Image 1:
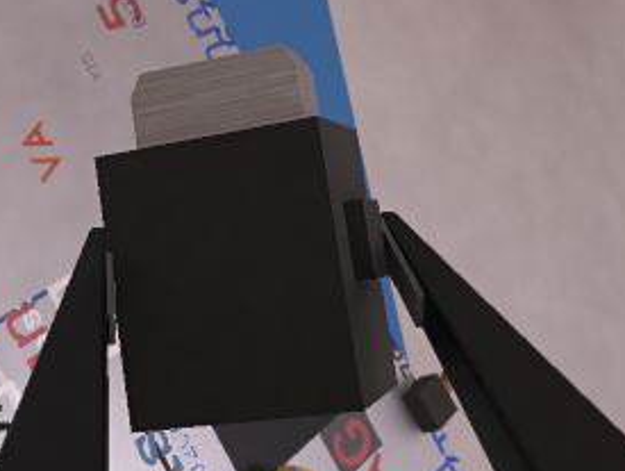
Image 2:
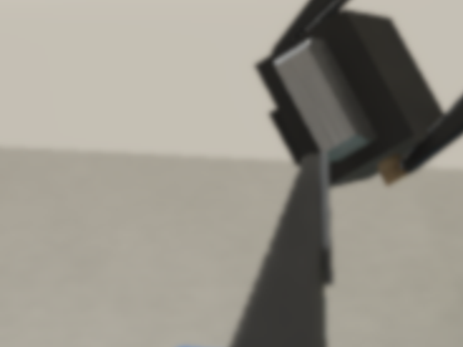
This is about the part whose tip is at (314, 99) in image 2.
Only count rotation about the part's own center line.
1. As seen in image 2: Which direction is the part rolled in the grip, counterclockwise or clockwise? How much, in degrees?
clockwise, 23°
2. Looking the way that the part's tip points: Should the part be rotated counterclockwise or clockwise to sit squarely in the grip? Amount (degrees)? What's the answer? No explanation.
clockwise, 23°
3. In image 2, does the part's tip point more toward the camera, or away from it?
toward
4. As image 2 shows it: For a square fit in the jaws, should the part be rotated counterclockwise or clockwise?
counterclockwise
